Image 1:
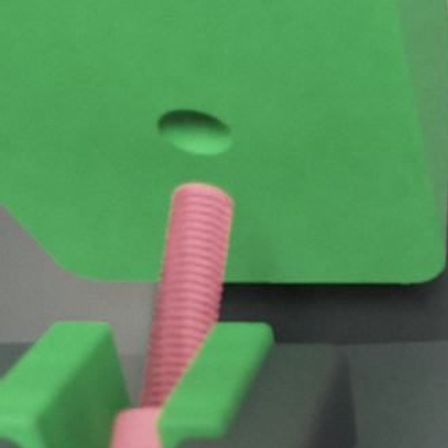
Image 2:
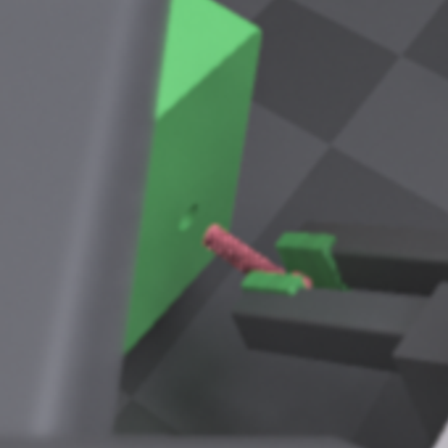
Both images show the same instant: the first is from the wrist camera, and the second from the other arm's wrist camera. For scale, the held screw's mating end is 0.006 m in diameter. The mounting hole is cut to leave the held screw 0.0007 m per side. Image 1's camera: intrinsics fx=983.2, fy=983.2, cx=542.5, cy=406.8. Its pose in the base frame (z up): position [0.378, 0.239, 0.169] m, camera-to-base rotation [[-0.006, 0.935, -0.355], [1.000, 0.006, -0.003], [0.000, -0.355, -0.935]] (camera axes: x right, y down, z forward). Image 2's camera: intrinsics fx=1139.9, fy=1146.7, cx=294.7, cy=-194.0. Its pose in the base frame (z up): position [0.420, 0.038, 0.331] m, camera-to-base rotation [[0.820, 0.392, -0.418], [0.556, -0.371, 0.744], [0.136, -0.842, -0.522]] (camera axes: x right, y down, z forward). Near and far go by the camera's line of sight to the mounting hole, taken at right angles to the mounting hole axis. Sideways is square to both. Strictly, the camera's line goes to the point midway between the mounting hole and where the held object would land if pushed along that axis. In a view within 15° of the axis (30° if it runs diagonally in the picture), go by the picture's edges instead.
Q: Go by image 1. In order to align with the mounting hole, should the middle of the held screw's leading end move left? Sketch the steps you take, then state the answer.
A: Tip at [203, 199], mounting hole at [195, 132]
Gap along the axis ≈ 6.5 mm
Pushed straight in, it lands at [211, 146]
Its miss has a component of 17.6 px right
Scale that way ≈ 10.35 px/mm
Offset = 17.6 / 10.35 = 1.7 mm
Final answer: Yes
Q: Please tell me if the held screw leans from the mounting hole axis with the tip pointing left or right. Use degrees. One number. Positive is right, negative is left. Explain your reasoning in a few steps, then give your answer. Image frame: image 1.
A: Tip at [203, 199]
20 mm back along its center line: [176, 379]
If it were straight, that would be at [176, 379]
The difference has a component of 0.0 px right
At about 11.2 px/mm, that's 0.0 / 11.2 = 0.0 mm
Its back end leans asin(0.0 / 20) = 0° that way
Final answer: 0
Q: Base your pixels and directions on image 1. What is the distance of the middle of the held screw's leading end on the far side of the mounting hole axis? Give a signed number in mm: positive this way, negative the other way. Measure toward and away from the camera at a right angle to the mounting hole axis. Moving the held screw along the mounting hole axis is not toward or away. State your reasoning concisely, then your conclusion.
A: Image 1: tip at [203, 199], mounting hole at [195, 132]
Image 2: tip at [209, 234], mounting hole at [188, 217]
Let g be the gap along the axis, d the offset away from image 1's camera, and s the offset to the right in image 1
s ≈ 1.7 mm
In image 1 it looks 6.4 mm out along the axis: 0.83 g + 0.56 d - 0.01 s = 6.4
In image 2 it looks 0.6 mm across the axis (down is positive): 0.83 d - 0.55 s = 0.6
Solving: g = 6.5 mm, d = 1.8 mm
Final answer: 1.8
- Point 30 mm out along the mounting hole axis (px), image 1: [152, 405]
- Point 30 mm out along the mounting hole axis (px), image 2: [283, 283]
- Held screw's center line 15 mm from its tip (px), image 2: [256, 267]
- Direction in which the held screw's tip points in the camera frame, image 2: [-0.82, -0.39, 0.42]
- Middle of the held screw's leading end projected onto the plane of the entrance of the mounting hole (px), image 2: [189, 221]
